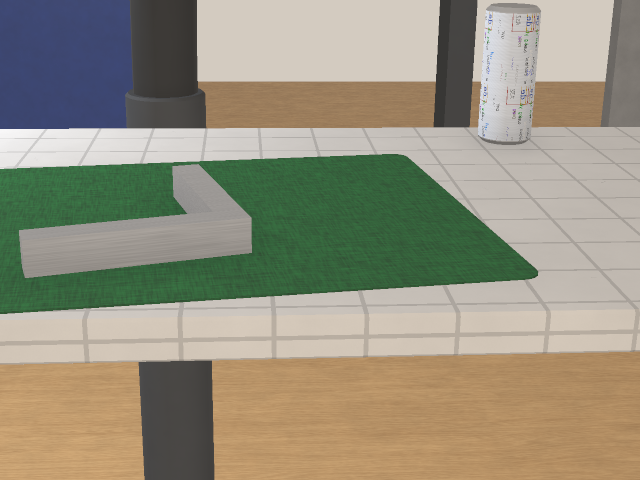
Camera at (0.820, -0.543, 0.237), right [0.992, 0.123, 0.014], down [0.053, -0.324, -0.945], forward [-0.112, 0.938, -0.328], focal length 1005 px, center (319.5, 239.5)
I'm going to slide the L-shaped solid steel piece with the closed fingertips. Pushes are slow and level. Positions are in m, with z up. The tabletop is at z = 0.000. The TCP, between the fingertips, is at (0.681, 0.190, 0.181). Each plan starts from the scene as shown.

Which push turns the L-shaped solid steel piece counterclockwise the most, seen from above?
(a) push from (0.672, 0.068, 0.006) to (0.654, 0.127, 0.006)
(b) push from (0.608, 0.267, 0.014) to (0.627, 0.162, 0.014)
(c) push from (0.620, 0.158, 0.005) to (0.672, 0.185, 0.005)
(a)

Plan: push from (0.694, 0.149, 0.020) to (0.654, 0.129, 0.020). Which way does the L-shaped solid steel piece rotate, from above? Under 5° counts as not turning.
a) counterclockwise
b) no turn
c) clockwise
b

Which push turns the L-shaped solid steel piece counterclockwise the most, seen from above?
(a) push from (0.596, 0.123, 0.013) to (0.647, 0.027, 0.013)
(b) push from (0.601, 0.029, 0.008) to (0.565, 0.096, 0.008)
(a)

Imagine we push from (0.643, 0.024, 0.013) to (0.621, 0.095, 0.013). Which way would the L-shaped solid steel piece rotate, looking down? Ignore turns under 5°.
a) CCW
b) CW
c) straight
b

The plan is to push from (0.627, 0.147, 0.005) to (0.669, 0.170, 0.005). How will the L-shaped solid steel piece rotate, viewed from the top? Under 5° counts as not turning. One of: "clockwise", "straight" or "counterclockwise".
clockwise

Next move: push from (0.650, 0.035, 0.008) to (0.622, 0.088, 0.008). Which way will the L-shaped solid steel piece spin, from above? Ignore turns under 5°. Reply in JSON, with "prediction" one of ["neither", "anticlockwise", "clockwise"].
{"prediction": "clockwise"}

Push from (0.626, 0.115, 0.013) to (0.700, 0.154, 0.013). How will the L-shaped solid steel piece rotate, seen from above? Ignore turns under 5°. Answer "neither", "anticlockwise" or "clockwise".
neither

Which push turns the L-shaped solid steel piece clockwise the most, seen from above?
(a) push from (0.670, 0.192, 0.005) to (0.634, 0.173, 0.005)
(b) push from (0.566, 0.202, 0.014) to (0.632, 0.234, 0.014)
(b)

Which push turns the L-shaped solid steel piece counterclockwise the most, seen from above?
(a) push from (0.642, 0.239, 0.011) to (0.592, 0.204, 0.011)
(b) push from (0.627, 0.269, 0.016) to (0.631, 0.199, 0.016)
(a)
